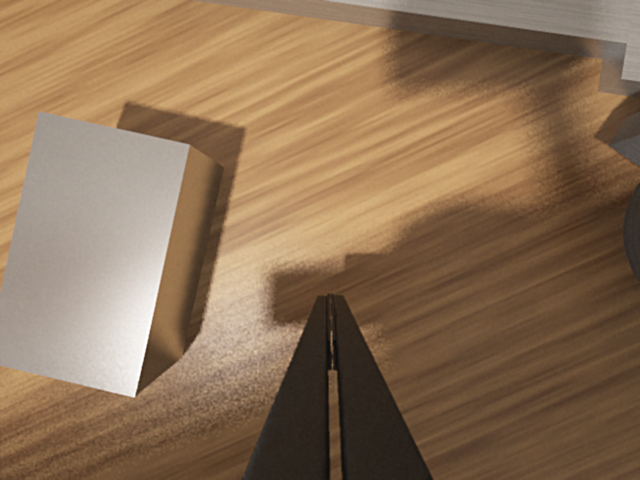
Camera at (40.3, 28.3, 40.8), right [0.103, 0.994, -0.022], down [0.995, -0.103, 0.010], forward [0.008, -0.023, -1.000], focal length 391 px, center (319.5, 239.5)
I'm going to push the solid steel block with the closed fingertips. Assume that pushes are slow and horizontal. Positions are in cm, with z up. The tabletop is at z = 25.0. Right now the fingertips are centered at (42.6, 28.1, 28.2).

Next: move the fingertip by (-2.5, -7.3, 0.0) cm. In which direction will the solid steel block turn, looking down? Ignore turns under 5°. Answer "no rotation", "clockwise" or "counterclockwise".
no rotation
